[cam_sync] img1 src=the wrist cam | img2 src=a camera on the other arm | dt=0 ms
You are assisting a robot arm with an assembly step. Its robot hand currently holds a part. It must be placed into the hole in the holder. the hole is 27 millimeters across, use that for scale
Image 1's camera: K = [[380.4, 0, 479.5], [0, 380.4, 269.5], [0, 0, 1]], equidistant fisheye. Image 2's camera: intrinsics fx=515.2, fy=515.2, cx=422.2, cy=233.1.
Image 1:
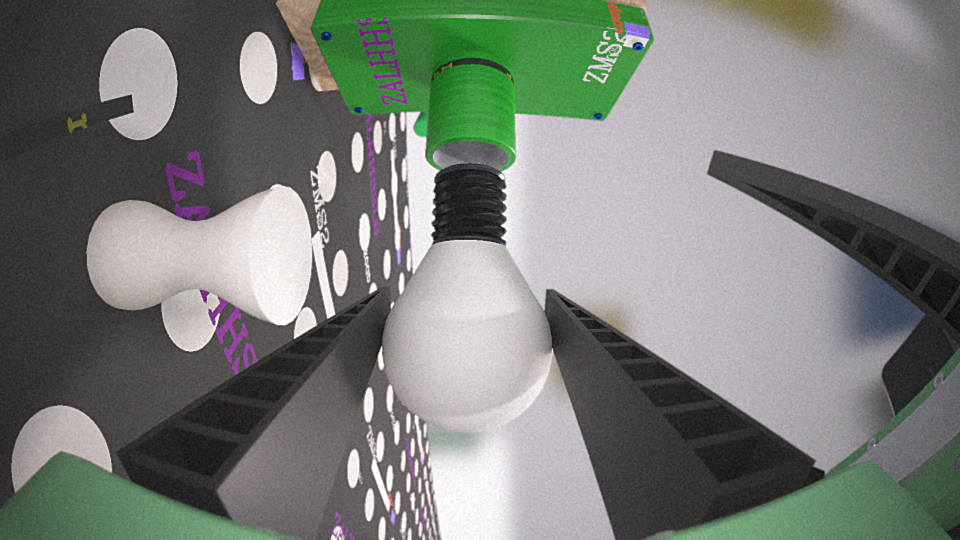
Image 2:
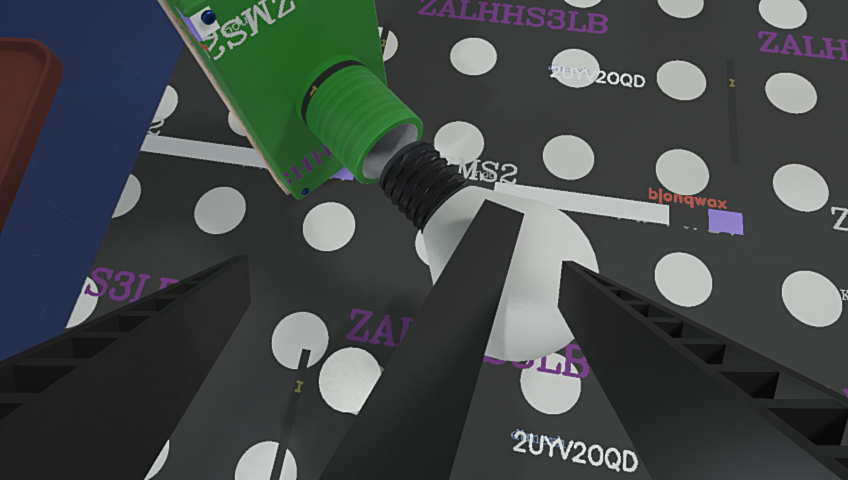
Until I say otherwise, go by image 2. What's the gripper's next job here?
It's lined up and straight, so slide it straight in.
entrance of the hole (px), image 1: (470, 158)
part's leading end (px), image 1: (470, 177)
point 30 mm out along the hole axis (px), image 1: (468, 239)
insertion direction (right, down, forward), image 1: [0.01, -0.99, 0.17]
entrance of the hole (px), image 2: (390, 151)
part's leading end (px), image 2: (403, 165)
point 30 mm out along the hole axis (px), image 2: (443, 206)
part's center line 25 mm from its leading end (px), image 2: (448, 210)
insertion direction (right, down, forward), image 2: [-0.65, -0.70, 0.29]
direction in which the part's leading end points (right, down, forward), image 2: [-0.65, -0.70, 0.29]
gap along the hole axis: 7.5 mm
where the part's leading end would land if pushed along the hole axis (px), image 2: (390, 152)
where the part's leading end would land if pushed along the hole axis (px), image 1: (470, 158)
